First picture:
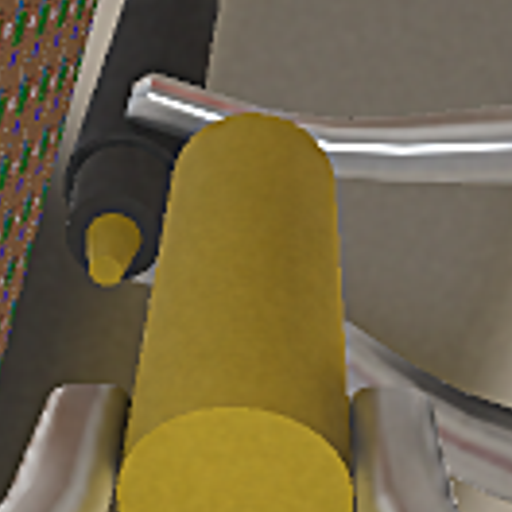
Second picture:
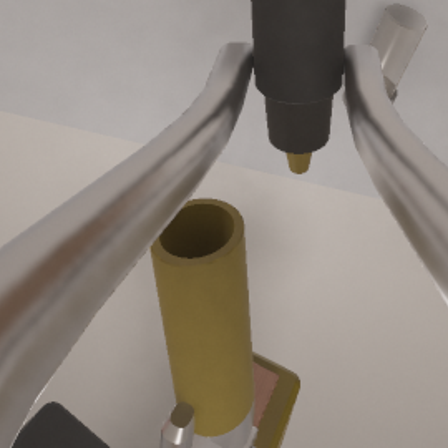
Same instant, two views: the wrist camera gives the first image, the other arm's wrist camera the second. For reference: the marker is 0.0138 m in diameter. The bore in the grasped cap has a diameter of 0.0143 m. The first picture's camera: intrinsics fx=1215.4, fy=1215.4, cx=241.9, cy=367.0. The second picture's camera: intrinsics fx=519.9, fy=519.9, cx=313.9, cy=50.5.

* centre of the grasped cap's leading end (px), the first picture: [253, 188]
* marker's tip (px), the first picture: [105, 270]
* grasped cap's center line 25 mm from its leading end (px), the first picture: [246, 309]
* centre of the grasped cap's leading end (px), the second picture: [197, 229]
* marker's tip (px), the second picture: [299, 167]
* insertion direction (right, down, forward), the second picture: [0.01, -0.90, -0.43]
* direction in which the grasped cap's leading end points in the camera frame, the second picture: [0.01, -0.90, -0.43]
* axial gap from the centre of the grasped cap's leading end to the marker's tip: 5.2 mm
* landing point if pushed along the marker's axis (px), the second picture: [194, 208]
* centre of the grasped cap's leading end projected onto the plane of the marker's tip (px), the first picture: [254, 167]
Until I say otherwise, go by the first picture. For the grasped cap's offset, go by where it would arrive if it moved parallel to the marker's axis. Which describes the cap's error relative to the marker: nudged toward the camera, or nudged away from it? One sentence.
It's nudged toward the camera.
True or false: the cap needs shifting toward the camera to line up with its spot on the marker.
False
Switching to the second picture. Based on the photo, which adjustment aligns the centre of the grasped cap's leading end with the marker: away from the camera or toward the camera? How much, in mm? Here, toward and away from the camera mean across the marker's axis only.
9.4 mm away
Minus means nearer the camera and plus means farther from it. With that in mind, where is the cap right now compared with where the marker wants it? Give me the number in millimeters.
-9.4 mm
